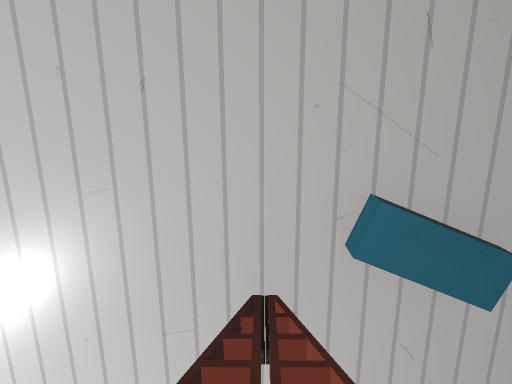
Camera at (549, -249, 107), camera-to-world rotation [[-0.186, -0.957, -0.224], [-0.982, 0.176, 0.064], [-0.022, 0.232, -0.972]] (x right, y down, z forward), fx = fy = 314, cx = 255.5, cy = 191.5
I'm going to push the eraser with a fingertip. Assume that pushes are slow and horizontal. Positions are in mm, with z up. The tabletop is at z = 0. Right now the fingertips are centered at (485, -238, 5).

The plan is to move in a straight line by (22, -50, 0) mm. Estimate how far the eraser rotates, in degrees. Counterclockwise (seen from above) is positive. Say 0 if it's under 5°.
-37
